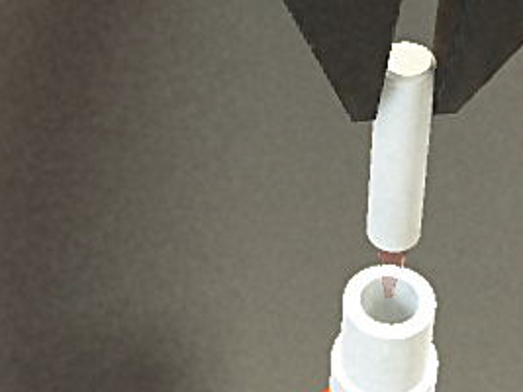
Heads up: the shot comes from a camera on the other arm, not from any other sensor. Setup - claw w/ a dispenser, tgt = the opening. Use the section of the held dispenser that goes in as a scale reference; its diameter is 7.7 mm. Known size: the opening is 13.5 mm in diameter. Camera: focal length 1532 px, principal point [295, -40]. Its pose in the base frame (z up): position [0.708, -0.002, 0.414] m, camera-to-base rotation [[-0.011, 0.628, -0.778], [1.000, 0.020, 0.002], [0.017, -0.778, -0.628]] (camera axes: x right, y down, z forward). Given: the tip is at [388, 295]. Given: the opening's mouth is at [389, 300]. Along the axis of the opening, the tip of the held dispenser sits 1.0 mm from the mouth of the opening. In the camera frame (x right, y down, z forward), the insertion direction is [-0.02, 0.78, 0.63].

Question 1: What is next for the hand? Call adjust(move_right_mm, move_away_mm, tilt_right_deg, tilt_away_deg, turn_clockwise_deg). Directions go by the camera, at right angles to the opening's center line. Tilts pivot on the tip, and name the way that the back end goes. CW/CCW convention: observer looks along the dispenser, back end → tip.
adjust(0.3, -0.4, 0, 0, 0)
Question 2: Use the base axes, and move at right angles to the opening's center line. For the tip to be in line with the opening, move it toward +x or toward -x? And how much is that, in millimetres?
0 mm
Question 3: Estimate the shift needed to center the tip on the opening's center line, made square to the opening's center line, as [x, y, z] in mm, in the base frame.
[0.4, 0.3, 0.0]
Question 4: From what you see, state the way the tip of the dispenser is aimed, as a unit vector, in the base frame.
[0.00, 0.01, -1.00]
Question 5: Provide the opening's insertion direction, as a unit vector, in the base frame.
[0.00, 0.00, -1.00]
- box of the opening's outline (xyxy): [359, 276, 420, 324]
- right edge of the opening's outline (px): [420, 303]
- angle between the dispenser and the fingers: 11°
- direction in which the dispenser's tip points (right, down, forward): [-0.01, 0.78, 0.63]
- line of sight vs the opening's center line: 39°
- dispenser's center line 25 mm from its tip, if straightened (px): [395, 219]
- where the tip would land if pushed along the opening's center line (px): [388, 298]
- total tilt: 0°
